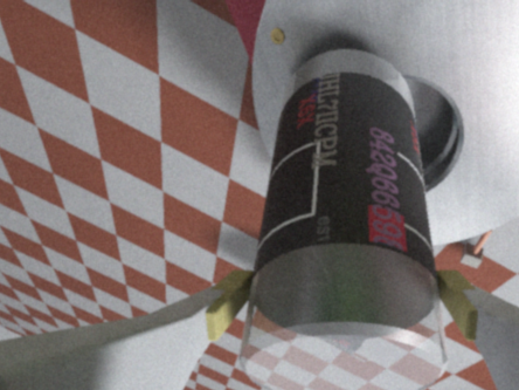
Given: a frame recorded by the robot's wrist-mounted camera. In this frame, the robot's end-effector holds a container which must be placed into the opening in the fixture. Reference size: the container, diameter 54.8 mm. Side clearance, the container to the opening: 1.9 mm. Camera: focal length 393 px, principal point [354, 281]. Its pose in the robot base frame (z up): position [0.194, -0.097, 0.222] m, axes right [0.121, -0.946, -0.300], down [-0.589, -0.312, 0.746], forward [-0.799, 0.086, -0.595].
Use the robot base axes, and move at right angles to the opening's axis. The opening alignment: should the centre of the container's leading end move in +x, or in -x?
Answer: -x

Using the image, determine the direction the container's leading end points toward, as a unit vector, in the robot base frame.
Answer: [0.06, 0.31, -0.95]

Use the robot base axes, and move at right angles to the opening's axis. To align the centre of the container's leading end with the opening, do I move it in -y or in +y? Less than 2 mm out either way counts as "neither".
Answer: -y

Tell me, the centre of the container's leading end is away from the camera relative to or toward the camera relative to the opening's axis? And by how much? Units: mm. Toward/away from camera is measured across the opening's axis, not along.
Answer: Toward, 20.2 mm

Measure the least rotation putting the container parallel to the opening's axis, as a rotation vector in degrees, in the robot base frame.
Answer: [-2, 9, 3]

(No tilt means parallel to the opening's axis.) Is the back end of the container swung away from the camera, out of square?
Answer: Yes

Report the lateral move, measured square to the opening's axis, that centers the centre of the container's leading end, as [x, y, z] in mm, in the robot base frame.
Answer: [-15.2, -24.1, -5.2]

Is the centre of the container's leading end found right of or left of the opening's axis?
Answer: Left

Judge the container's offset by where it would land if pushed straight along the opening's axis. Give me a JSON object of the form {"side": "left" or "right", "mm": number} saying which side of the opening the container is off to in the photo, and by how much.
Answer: {"side": "left", "mm": 20.7}

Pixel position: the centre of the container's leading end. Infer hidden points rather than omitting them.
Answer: [347, 114]

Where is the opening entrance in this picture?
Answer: [396, 145]

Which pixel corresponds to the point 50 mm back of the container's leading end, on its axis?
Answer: [346, 199]

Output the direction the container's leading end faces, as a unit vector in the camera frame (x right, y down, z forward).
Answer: [0.00, -0.84, 0.55]

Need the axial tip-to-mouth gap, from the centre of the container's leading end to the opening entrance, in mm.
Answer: 7.4 mm

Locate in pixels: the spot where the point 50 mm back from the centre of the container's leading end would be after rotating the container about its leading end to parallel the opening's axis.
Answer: [345, 179]

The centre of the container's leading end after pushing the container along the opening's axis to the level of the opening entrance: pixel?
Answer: [348, 106]
